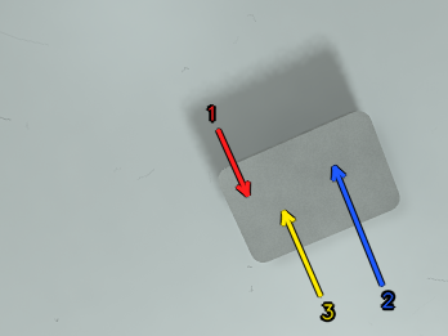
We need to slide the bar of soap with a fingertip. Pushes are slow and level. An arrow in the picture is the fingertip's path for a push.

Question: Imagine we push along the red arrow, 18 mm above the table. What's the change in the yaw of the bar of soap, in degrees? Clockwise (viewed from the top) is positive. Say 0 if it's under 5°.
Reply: -22
